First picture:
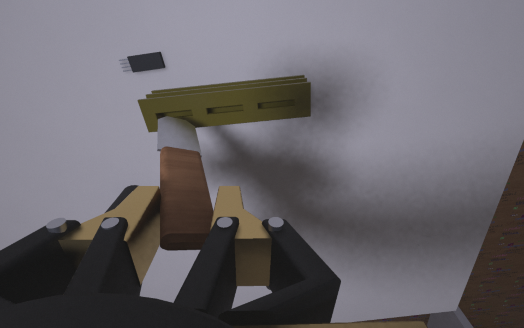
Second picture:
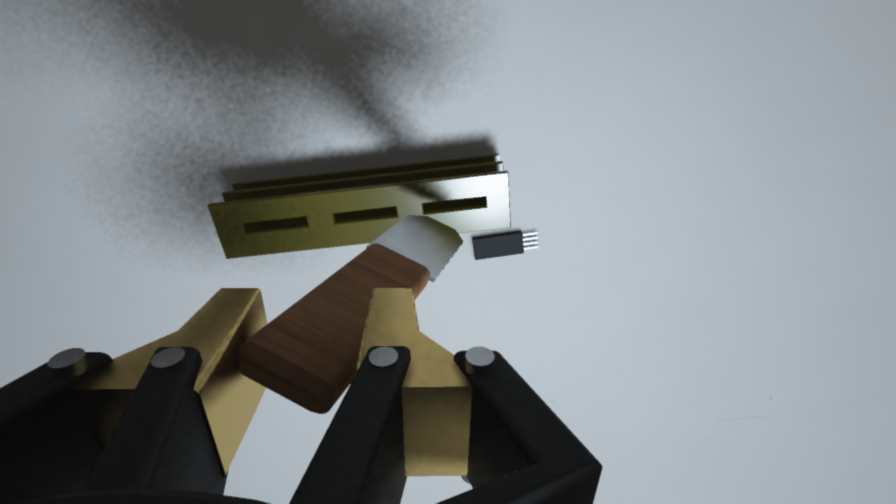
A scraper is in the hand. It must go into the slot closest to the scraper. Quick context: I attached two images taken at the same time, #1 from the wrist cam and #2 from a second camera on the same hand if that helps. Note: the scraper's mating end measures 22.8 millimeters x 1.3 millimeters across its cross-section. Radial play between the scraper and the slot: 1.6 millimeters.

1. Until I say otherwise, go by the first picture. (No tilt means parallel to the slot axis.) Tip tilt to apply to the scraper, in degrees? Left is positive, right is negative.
-18°
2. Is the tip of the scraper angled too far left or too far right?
Too far left
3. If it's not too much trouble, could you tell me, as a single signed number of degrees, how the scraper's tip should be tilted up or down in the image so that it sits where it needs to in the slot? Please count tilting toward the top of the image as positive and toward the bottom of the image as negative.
-6°
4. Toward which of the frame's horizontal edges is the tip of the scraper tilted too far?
Toward the top edge
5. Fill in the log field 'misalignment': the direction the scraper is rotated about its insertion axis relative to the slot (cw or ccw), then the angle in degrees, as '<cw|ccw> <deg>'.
cw 27
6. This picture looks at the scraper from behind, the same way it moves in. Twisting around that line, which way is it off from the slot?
Clockwise.
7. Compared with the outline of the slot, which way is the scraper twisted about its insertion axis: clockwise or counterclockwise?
It's twisted clockwise.
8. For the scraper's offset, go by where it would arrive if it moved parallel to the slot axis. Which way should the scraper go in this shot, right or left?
It should go left.
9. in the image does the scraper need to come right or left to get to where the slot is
left
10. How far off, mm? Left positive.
-5.8 mm
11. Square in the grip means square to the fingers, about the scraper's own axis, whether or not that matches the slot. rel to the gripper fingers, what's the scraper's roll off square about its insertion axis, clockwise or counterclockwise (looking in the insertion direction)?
clockwise
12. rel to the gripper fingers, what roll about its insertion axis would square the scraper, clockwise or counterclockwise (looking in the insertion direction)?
counterclockwise
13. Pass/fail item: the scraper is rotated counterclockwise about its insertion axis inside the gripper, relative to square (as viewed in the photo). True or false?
False
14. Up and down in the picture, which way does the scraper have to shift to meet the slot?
Down
